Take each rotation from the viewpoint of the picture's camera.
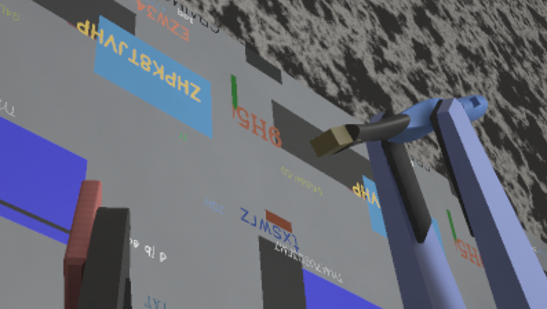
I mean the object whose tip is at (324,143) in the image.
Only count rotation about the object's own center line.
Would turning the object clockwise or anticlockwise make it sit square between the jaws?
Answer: Clockwise
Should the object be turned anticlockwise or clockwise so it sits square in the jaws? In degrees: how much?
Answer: 18° clockwise
